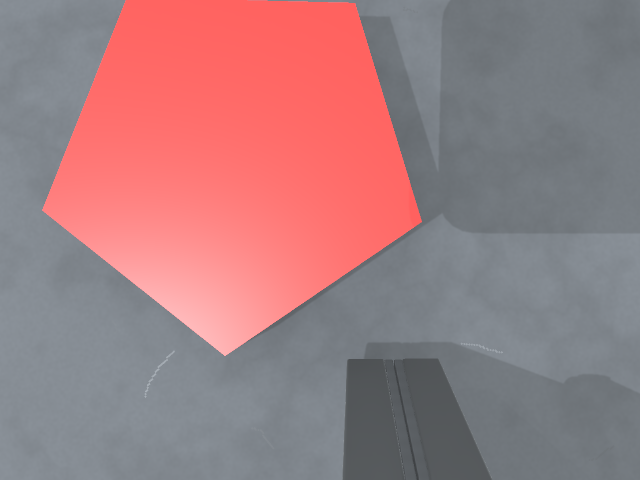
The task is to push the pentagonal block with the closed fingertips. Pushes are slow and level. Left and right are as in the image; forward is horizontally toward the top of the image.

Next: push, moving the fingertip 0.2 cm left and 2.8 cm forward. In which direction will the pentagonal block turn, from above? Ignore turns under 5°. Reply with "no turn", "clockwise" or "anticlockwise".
anticlockwise
